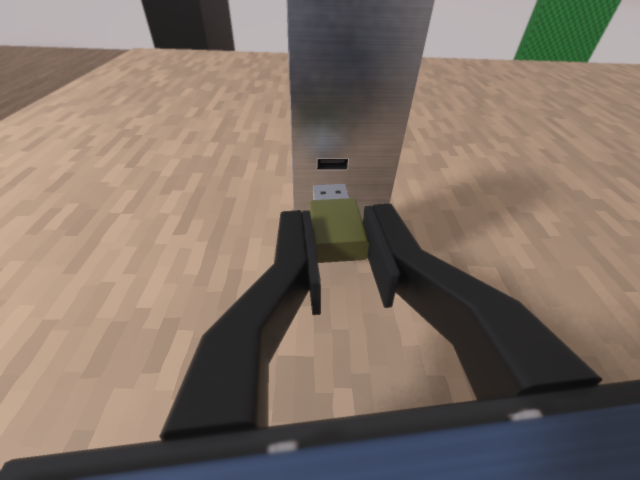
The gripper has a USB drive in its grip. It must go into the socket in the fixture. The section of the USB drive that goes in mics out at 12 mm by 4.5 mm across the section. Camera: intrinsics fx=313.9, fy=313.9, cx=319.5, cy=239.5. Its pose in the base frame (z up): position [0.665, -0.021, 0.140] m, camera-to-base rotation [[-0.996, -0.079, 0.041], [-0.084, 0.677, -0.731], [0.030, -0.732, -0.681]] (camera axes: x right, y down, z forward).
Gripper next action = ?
Tilt the USB drive's tail end 2° further from the camera, pivoting on its tip. Roll it 2° clockwise, as seen from its tail end. Move the USB drive 2.9 mm to the right and 1.9 mm nearer to the camera. Then push it straight in.
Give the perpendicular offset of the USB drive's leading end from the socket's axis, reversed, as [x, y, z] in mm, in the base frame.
[-2.5, -0.4, 2.4]
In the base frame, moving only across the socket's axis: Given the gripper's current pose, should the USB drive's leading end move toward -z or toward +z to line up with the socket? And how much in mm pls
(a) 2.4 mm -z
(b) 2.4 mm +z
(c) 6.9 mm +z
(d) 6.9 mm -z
b
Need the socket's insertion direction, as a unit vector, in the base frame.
[0.15, -0.99, 0.00]
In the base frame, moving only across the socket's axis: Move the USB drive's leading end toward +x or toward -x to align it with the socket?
-x
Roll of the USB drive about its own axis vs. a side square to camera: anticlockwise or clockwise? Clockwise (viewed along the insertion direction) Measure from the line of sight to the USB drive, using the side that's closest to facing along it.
Clockwise
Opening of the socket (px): [332, 164]
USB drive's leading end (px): [328, 189]
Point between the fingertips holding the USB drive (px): [336, 224]
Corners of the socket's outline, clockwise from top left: [317, 159], [348, 158], [347, 169], [317, 169]
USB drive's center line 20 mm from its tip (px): [335, 222]
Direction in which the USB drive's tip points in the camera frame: [-0.08, -0.65, 0.75]
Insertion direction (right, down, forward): [-0.06, -0.68, 0.73]
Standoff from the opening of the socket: 14.3 mm
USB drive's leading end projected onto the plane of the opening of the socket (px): [326, 169]
